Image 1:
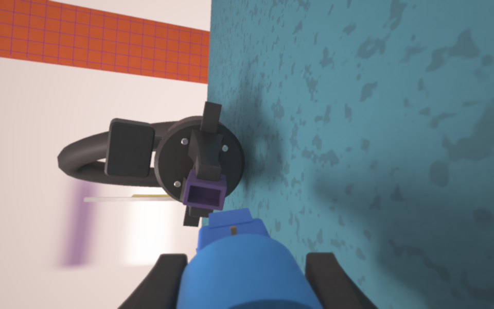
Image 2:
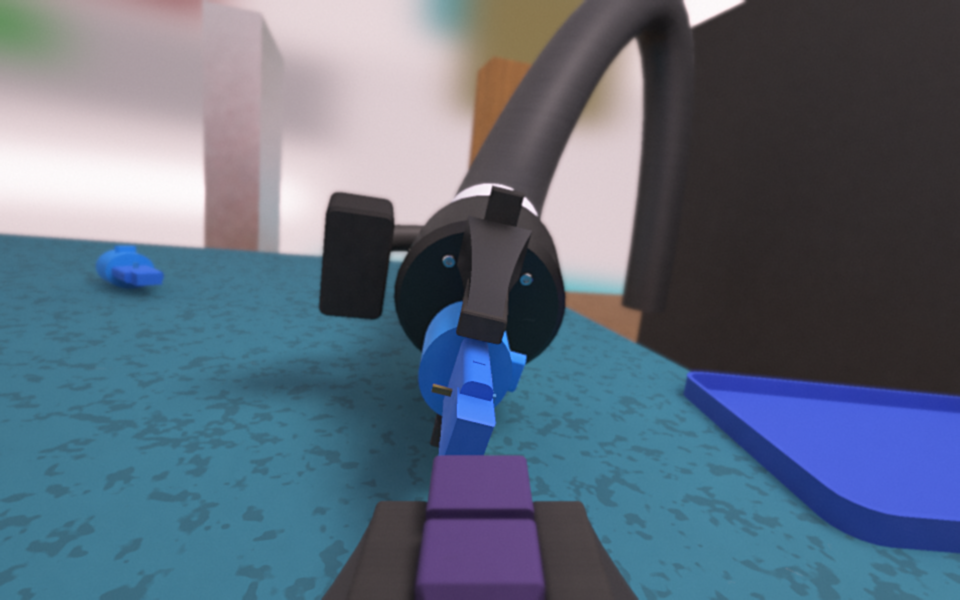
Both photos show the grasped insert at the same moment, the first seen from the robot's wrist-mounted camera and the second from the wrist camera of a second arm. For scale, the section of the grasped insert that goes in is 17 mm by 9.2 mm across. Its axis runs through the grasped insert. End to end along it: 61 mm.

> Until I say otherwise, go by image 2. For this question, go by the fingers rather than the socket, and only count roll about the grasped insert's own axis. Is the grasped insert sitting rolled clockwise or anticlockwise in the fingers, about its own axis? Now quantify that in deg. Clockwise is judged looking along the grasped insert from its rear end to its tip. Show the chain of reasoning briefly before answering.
Across its tip, its midline runs from (447, 446) to (483, 455)
Square in the fingers, that would run from (447, 448) to (484, 454)
So it's rolled about 5° anticlockwise
Answer: Anticlockwise, 5°
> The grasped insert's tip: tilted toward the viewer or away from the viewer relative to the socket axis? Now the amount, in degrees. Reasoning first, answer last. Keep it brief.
Tip at (465, 451)
50 mm back along its center line: (465, 357)
If it were straight, that would be at (470, 353)
The difference has a component of 3.9 px away from the viewer
At about 2.7 px/mm, that's 3.9 / 2.7 = 1.4 mm
Its rear end leans asin(1.4 / 50) = 2° that way, so its tip points toward the viewer
Answer: Toward, 2°
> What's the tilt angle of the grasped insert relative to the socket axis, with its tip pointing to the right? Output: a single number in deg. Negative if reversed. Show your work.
Tip at (465, 451)
50 mm back along its center line: (465, 357)
If it were straight, that would be at (470, 353)
The difference has a component of 4.6 px to the left
At about 3.01 px/mm, that's 4.6 / 3.01 = 1.5 mm
Its rear end leans asin(1.5 / 50) = 2° that way, so its tip points to the right
Answer: 2
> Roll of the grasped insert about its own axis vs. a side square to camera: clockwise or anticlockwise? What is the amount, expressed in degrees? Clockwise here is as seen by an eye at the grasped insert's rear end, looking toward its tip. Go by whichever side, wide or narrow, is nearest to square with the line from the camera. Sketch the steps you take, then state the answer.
Across its tip, its midline runs from (447, 446) to (483, 455)
Square to the camera, that would run from (446, 451) to (484, 450)
So it's rolled about 17° anticlockwise
Answer: Anticlockwise, 17°
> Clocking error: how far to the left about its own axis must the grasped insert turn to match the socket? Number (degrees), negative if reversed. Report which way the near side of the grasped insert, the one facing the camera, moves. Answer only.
17
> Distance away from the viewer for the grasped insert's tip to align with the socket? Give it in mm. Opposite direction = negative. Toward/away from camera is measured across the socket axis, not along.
-11.7
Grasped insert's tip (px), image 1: (229, 219)
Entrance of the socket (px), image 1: (204, 196)
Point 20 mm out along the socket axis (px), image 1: (202, 212)
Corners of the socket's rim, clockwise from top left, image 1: (190, 185), (222, 190), (219, 206), (187, 201)
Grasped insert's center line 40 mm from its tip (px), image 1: (241, 286)
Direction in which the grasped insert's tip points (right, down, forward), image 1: [-0.15, -0.19, 0.97]
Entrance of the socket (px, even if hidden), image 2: (480, 510)
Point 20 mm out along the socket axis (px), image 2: (480, 435)
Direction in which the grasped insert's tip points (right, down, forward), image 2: [0.03, 0.32, -0.95]
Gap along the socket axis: 29.9 mm
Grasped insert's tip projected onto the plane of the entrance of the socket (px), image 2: (460, 563)
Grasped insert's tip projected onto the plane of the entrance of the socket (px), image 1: (226, 193)
